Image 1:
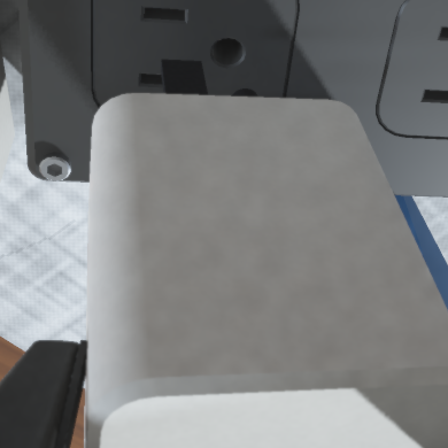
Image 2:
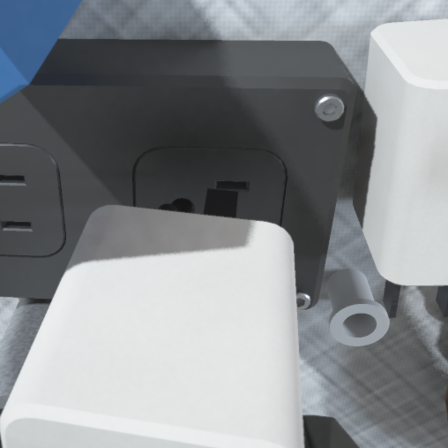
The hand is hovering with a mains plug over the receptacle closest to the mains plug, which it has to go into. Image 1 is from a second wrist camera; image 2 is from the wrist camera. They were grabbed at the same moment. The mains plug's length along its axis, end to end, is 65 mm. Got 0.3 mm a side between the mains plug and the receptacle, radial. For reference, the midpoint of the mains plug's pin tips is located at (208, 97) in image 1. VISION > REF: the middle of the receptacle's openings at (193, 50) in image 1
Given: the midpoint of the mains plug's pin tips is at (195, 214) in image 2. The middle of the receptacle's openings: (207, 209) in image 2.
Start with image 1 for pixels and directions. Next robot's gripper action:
Tilt the mains plug's tail end 5.2° left, pivoting on its tip. Roll it 2.1° counterclockwise, as seen from its tail end. Move the mains plug 0.23 cm left and 0.41 cm to the near side. Then slide it straight in.
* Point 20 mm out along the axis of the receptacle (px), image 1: (193, 118)
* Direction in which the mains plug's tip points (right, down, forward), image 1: [-0.16, -0.55, 0.82]
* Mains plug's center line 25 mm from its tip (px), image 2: (181, 290)
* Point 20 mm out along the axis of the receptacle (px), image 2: (208, 263)
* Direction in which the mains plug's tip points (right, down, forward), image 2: [0.17, -0.53, 0.83]
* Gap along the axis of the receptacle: 0.82 cm
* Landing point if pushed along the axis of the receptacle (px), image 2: (196, 194)
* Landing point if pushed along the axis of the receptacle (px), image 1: (207, 71)
